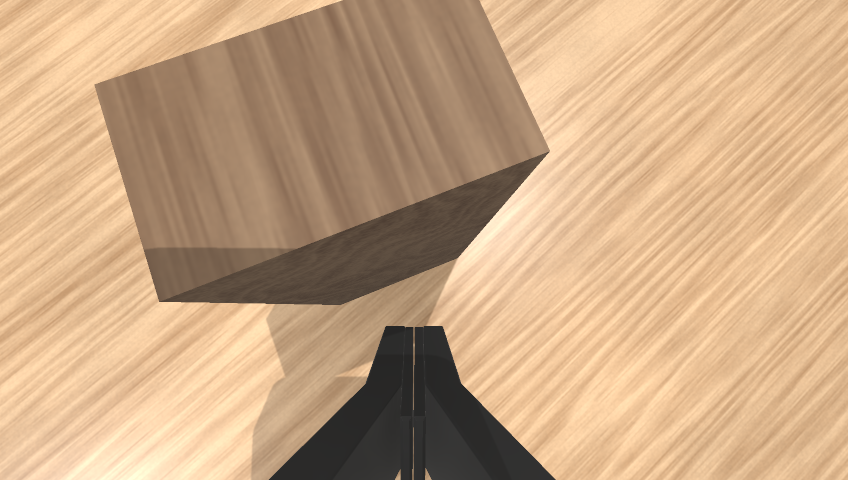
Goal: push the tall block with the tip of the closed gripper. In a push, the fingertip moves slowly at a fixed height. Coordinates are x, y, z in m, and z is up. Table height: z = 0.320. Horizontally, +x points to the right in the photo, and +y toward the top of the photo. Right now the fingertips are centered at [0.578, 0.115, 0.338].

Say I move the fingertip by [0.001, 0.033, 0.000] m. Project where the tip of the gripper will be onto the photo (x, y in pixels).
[419, 218]

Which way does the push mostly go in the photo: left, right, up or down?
up

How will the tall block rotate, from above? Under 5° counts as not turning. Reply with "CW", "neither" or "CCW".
CCW

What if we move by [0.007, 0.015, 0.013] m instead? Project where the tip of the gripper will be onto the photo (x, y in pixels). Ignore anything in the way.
[448, 292]

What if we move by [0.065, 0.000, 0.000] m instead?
[695, 361]

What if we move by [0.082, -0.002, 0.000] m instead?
[771, 370]
